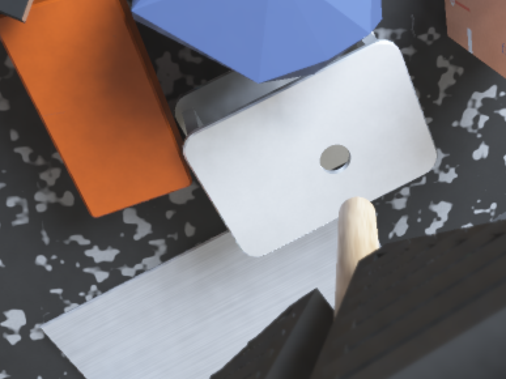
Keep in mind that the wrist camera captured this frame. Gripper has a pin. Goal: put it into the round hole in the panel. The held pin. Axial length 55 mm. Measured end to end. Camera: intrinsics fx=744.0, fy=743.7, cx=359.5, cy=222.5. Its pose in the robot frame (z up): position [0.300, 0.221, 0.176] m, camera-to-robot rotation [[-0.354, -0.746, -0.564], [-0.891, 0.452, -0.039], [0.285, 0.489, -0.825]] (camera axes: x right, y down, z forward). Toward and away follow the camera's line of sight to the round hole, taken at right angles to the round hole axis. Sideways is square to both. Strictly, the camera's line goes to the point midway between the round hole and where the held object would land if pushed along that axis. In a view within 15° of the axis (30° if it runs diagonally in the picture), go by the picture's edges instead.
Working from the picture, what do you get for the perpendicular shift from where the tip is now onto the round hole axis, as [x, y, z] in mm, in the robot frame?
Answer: [-2.5, -2.3, 0.0]
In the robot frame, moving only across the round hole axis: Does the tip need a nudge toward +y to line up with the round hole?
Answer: no
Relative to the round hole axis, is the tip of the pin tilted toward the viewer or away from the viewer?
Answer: away
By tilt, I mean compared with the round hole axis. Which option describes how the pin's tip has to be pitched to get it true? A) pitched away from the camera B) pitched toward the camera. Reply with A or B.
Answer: B
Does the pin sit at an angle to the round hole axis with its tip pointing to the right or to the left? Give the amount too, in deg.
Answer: right, 8.4°
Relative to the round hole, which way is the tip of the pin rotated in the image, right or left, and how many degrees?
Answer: Right, 8.4 degrees
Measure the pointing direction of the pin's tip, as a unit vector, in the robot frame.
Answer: [-0.29, -0.17, -0.94]
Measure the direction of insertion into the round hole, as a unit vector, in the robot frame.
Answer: [0.00, 0.00, -1.00]
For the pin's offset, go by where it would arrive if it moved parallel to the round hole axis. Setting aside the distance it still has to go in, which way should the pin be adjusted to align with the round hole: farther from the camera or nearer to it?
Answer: Farther
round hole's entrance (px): [335, 159]
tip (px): [356, 214]
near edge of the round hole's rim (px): [328, 147]
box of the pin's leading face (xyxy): [338, 196, 375, 231]
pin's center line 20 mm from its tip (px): [357, 250]
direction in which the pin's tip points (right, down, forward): [-0.01, -0.32, 0.95]
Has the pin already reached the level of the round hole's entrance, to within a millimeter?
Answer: no
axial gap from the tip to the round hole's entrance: 28 mm
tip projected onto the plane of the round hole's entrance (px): [322, 155]
